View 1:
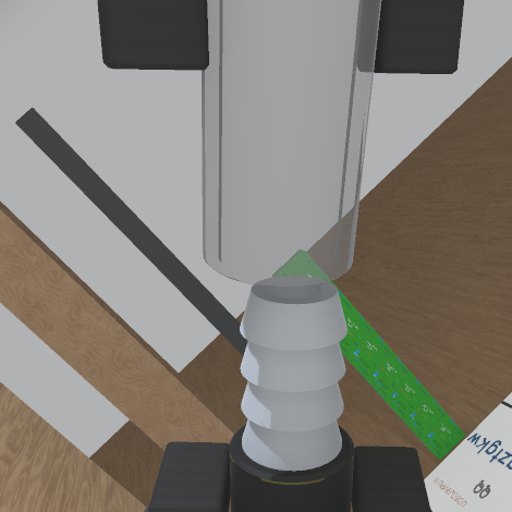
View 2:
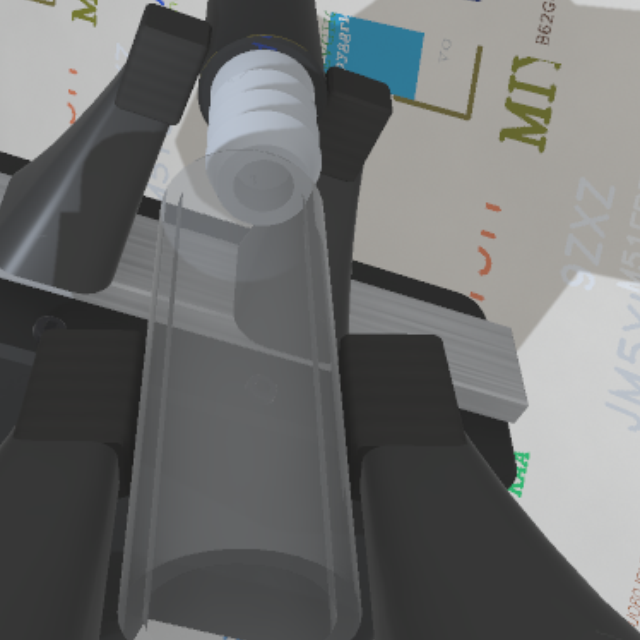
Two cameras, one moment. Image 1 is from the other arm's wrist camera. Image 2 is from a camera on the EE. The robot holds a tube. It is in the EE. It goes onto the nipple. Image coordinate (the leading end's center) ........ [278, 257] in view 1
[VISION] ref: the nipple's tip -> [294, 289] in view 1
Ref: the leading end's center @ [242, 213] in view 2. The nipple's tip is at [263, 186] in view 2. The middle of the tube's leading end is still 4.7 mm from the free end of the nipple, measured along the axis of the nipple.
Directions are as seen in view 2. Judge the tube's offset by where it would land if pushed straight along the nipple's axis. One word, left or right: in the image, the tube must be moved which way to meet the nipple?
right
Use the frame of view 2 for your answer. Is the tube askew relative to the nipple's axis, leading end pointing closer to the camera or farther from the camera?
Closer
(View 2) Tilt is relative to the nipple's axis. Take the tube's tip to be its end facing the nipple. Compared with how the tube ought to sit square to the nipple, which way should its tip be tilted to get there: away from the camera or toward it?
Away from the camera
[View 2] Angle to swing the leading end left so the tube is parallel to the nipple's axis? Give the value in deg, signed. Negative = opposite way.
0
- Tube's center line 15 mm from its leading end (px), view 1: [284, 133]
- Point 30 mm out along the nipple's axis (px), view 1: [298, 34]
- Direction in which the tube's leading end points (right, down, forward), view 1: [-0.07, 0.88, 0.47]
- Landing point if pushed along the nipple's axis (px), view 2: [242, 191]
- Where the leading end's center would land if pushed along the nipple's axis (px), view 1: [277, 292]
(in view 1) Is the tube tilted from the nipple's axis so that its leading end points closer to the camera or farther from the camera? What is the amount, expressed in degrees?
6° farther
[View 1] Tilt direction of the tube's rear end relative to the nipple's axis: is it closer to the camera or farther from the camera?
Closer
